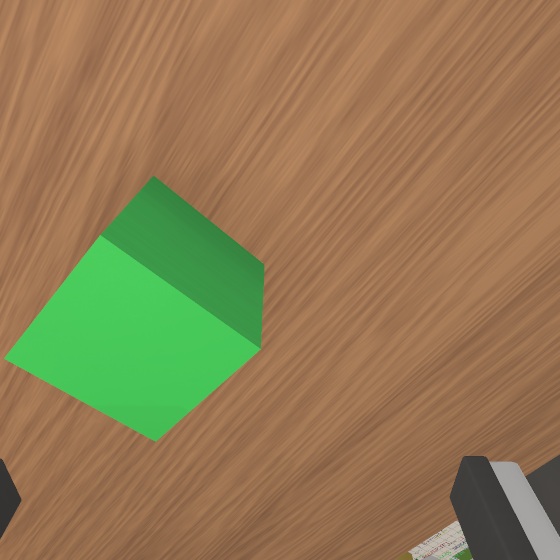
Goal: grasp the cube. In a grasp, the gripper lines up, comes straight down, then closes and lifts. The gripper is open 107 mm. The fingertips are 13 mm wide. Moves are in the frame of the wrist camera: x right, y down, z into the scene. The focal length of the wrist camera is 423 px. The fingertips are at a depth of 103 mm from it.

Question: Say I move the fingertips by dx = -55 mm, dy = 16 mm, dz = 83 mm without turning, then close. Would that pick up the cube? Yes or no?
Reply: No

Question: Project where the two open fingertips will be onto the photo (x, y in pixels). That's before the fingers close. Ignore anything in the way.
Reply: (7, 426) and (253, 425)
